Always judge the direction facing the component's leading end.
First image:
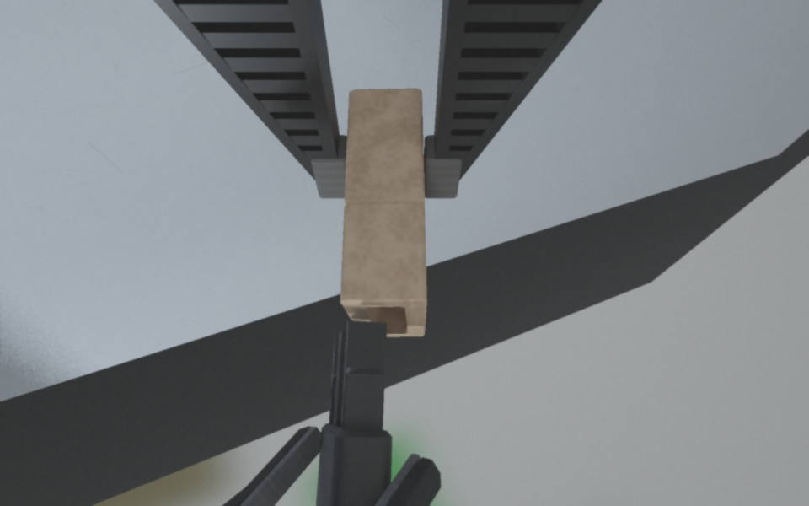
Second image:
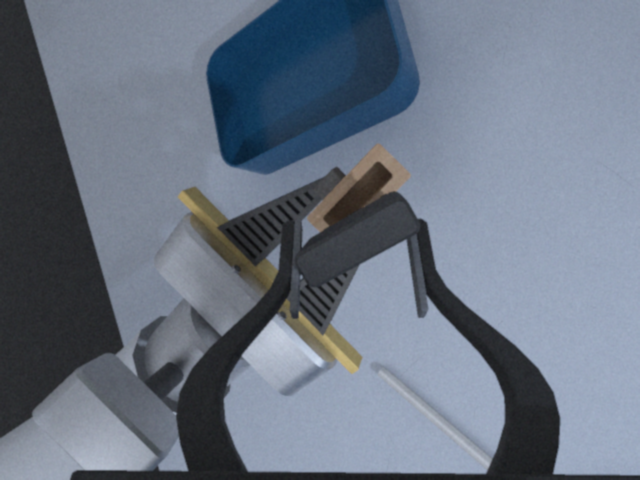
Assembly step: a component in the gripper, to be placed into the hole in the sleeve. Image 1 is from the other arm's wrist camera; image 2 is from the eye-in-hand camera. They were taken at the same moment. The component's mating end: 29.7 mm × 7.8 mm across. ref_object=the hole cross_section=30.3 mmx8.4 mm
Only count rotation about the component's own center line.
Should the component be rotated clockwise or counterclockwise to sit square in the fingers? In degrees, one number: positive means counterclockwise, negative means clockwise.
+30
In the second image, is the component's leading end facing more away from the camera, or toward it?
Away
